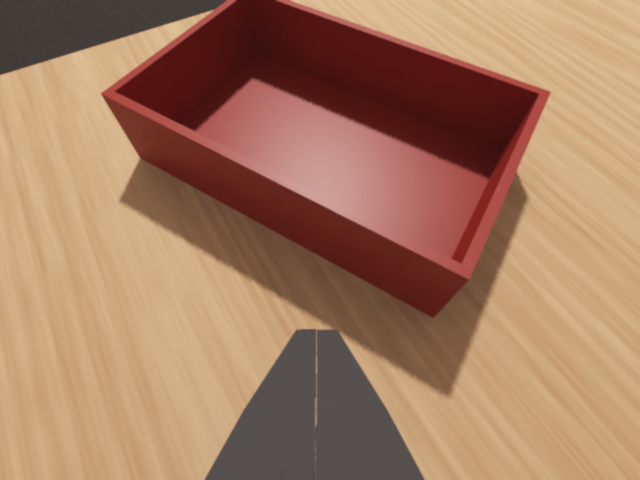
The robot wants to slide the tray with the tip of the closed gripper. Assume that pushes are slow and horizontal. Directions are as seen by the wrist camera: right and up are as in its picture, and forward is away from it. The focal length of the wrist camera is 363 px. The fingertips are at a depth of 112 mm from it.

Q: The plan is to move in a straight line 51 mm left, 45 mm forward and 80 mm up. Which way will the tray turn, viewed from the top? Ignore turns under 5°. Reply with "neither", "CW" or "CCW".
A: CW

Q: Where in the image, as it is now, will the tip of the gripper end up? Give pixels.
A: [199, 122]
